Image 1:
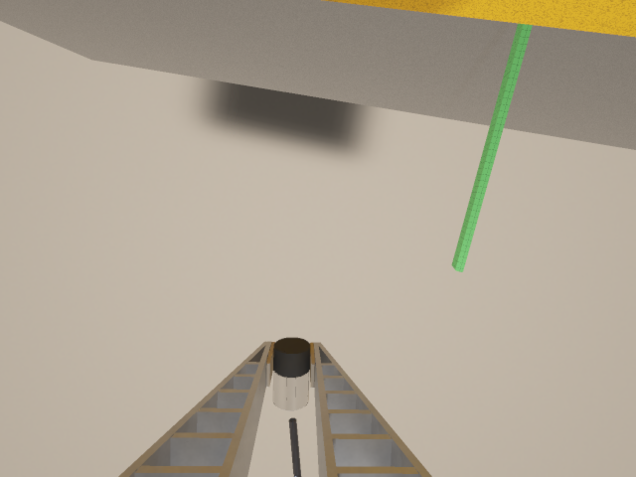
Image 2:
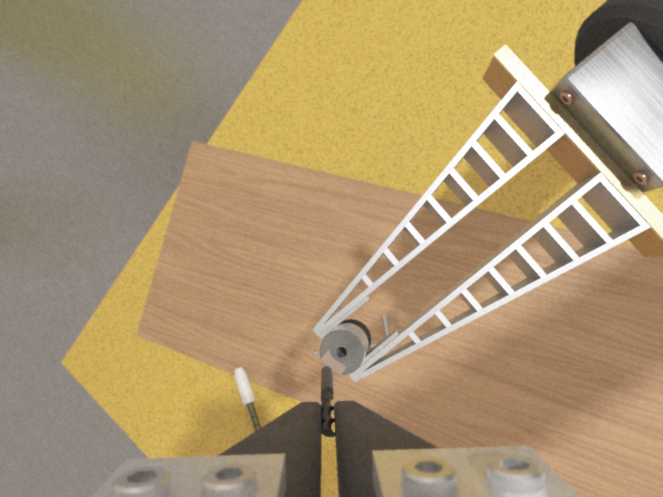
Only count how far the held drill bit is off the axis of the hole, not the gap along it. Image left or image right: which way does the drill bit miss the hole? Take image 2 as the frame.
Image left
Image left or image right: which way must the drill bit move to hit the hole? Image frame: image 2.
Image right
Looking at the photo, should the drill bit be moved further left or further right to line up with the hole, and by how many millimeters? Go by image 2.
Further right, 2.7 mm
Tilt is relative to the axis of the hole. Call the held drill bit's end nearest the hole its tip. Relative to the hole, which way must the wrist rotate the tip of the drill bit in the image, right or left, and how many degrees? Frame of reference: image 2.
Right, 11.1 degrees
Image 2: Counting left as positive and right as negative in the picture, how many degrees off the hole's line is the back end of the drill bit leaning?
-11.1°
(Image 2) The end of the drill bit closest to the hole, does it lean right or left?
It leans left.
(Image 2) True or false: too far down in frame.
True
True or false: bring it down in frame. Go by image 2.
False
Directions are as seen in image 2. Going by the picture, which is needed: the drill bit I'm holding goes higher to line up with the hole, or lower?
higher
